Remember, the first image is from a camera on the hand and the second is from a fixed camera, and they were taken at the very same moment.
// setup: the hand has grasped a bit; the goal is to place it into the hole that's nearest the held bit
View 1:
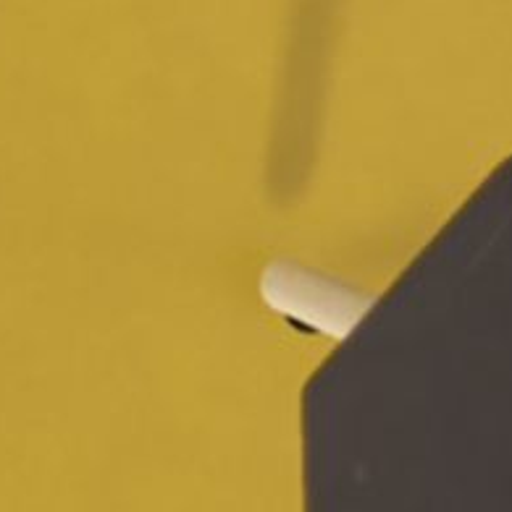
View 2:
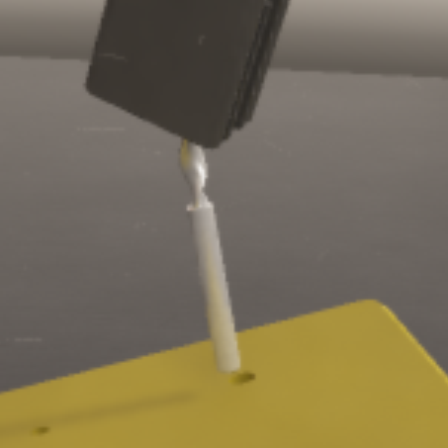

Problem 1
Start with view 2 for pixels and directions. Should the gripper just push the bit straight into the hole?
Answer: Not yet. Shift the bit 1.4 mm to the right and 2.6 mm away from the viewer. Then push it straight in.
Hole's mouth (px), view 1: (311, 304)
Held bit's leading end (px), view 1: (285, 282)
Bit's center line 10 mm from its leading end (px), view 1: (336, 305)
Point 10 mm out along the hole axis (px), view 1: (367, 322)
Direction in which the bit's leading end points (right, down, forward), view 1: [-0.26, -0.01, 0.97]
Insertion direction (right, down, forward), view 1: [-0.28, 0.02, 0.96]
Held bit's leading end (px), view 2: (229, 369)
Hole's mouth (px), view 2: (241, 378)
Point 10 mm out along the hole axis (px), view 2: (226, 307)
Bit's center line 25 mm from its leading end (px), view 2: (195, 182)
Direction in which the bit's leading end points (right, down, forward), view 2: [0.16, 0.87, 0.47]
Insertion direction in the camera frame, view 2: [0.19, 0.87, 0.45]
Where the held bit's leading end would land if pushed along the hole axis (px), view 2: (233, 388)
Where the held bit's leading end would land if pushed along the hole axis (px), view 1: (271, 278)

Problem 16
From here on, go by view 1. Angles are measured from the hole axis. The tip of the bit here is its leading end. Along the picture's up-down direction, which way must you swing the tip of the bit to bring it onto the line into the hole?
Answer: Downward

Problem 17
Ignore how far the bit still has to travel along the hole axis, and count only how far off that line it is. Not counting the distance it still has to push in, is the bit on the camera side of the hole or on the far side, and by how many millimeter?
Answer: On the camera side, 2.9 mm.
